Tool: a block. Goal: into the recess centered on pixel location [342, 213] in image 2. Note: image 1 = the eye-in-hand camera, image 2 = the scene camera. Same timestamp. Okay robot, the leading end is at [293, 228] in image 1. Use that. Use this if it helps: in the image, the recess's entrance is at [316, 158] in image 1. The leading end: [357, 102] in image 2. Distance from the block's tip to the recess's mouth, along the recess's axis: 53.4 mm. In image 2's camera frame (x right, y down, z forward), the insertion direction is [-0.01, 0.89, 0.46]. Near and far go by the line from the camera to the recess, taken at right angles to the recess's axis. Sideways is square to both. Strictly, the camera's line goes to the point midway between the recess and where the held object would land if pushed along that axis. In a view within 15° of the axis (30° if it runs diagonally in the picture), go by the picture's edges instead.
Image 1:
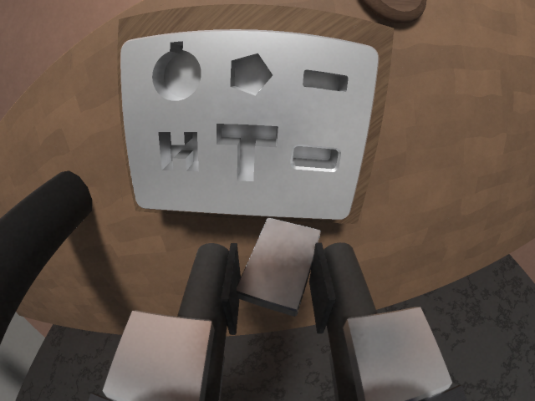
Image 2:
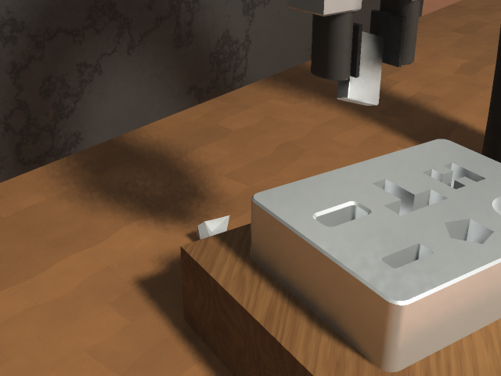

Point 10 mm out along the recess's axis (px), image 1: [319, 164]
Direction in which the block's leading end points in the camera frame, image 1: [0.34, -0.71, 0.62]
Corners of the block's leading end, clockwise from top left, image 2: [337, 99], [347, 98], [377, 105], [367, 105]
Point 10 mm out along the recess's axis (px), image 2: [343, 196]
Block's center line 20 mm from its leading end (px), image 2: [361, 63]
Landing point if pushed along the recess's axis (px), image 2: [349, 194]
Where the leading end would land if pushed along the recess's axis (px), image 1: [285, 178]
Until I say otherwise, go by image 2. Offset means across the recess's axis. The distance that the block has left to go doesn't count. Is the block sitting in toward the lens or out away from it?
out
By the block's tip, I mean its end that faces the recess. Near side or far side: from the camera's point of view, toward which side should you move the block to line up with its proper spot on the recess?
Near side
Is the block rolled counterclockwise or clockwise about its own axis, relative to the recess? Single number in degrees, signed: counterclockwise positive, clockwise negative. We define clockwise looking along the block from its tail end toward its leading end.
+4
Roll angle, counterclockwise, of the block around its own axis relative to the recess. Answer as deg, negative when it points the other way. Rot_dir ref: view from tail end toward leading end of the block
+4
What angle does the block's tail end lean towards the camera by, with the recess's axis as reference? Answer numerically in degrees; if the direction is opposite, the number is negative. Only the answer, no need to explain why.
-28
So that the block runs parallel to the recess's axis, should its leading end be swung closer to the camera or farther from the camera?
Farther
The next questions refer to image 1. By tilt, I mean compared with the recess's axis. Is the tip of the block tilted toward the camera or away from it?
toward
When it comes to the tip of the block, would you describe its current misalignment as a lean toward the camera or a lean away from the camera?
Toward
